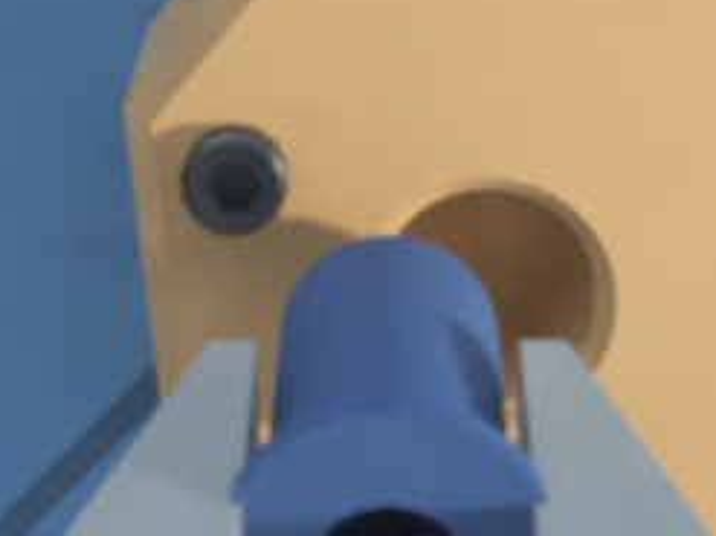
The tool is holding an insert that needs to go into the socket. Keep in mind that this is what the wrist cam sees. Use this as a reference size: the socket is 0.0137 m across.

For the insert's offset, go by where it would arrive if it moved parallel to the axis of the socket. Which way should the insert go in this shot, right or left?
It should go right.
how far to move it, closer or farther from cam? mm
closer, 0.6 mm
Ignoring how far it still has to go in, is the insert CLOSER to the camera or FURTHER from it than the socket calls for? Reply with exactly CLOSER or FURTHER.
FURTHER
